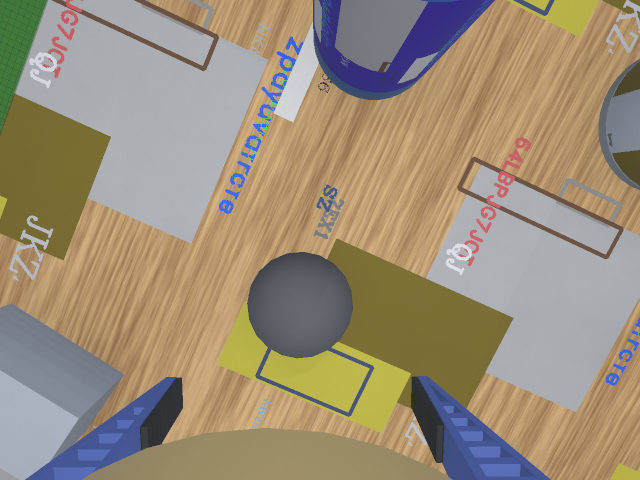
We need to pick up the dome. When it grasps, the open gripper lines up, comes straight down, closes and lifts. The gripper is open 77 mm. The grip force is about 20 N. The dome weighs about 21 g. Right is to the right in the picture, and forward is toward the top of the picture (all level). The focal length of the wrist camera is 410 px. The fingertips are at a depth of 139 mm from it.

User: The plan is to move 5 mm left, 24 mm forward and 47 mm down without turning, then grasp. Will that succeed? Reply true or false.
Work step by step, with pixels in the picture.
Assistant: Open fingertips: (203, 290) and (376, 290)
Their height above the table: 17 mm
Way in: clear.
The fingers overlap it by 8 mm from their tips.
They meet a corner or a slope.
That's too steep for friction to hold.
Answer: false

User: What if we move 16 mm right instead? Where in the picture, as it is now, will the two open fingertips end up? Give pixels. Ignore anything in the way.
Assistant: (230, 391) and (457, 390)
